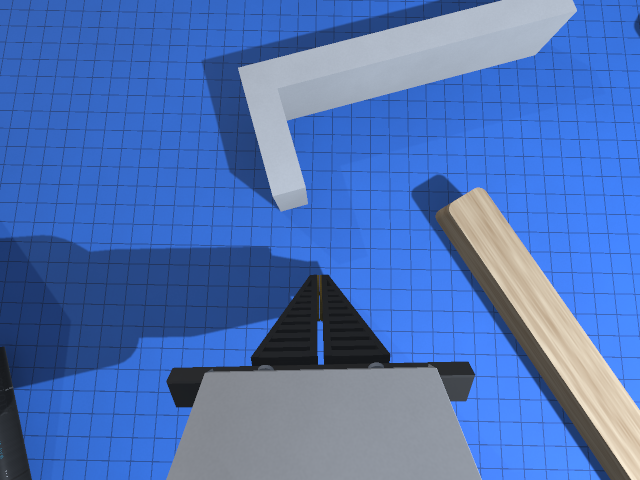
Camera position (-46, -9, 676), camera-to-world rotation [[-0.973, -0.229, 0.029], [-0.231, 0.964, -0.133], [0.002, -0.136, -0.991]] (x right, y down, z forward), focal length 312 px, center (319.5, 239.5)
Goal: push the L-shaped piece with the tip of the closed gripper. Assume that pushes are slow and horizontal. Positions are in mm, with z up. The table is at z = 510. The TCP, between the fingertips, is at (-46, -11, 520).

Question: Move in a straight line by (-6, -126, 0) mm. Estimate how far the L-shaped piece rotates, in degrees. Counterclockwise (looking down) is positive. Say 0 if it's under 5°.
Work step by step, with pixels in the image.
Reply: The push goes from (319, 278) to (383, 55).
In the image, it goes mostly up.
The center of mass is at (374, 81). Projected to the push's height, it's at (373, 87).
The push's line passes through the center of mass.
Pushing up, through the center of mass, slides it with almost no turn.
Answer: 0
